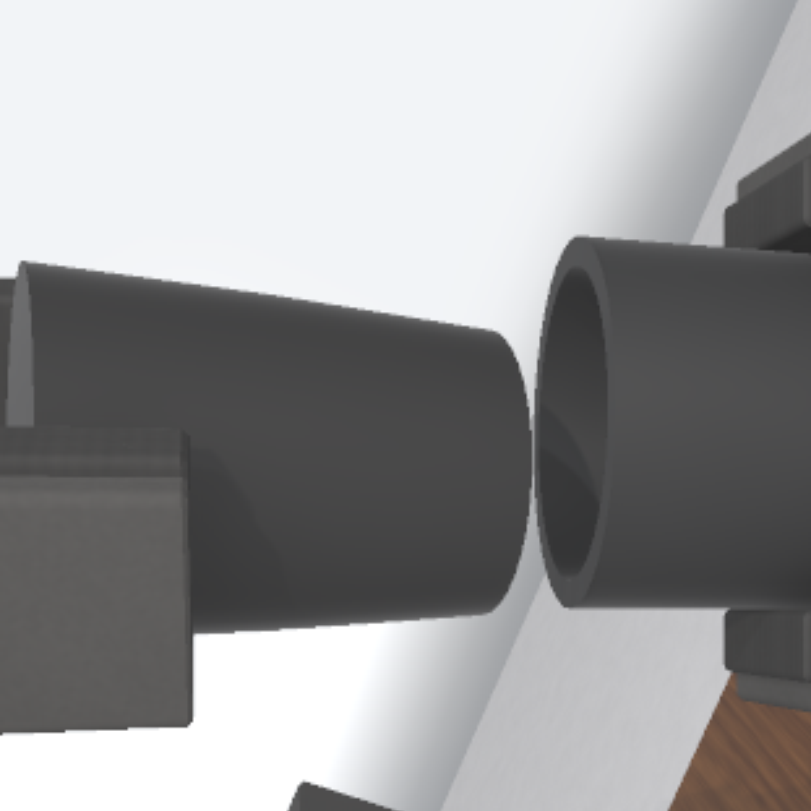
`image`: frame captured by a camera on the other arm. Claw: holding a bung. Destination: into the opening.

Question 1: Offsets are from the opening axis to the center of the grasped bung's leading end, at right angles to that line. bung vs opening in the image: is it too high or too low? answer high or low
low
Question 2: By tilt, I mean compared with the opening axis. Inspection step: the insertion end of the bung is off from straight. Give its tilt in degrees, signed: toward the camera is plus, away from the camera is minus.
-9°
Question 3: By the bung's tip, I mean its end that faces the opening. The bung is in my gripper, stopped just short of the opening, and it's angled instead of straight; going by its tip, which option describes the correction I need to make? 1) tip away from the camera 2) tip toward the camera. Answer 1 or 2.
2
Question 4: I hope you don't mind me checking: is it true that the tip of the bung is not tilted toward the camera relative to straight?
Yes
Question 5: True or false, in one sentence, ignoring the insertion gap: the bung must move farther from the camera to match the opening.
True, it must move farther from the camera.
